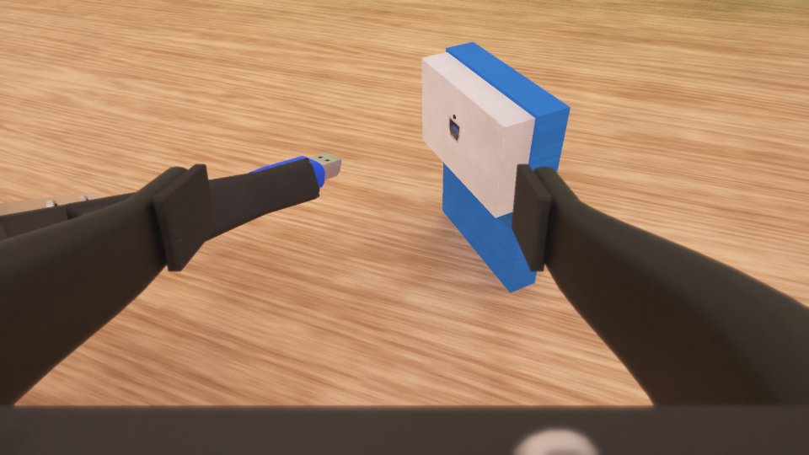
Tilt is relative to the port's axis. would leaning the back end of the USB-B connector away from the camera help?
yes

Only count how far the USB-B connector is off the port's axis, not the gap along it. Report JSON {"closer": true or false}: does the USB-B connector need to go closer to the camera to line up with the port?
{"closer": false}

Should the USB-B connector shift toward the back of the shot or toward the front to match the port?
Toward the back

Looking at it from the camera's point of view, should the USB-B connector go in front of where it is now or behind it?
behind
